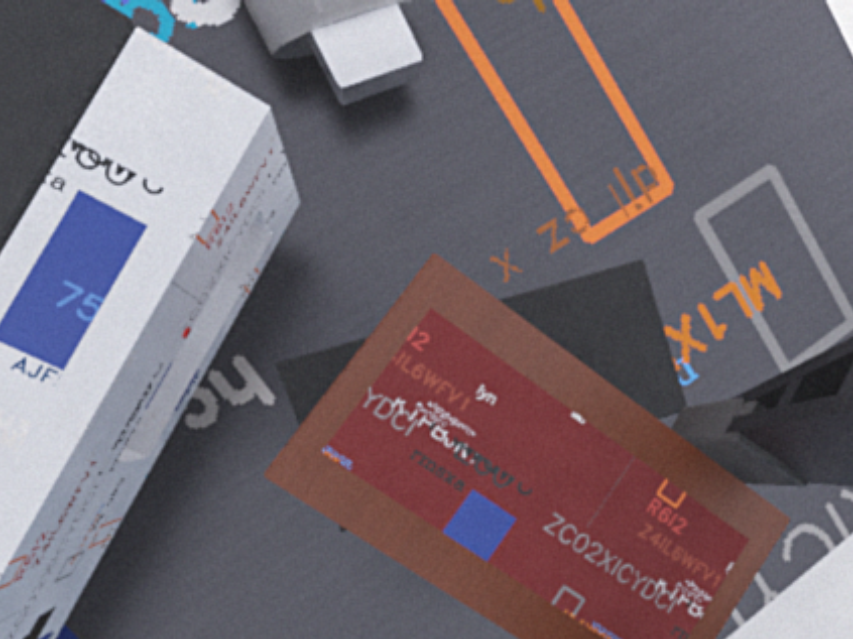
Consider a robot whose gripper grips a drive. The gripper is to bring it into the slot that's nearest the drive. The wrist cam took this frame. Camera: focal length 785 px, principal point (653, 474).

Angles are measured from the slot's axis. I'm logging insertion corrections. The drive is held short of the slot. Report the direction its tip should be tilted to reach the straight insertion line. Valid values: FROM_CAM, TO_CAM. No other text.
TO_CAM

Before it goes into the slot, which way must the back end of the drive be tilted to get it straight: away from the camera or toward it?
The back end must be tilted 5.8° away from the camera.

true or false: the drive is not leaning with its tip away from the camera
false

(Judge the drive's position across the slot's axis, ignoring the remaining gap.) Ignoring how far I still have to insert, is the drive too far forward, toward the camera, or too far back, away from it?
It's too far forward.

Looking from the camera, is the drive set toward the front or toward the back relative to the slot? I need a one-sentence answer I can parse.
It is set toward the front.

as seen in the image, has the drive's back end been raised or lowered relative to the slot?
it's been lowered.

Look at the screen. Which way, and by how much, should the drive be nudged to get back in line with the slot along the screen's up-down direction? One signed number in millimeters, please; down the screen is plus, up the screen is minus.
+8 mm

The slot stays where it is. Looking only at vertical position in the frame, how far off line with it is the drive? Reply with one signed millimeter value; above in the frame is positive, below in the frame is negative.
+8 mm
